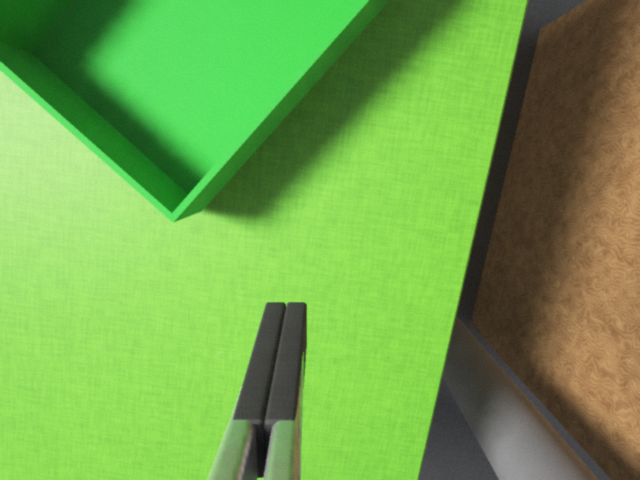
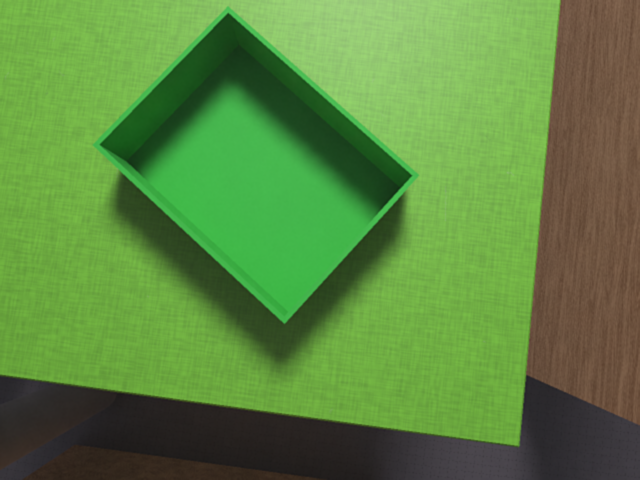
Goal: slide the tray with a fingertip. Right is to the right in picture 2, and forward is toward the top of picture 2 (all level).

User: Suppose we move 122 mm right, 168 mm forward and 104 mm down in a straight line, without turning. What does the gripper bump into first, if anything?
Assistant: Nothing
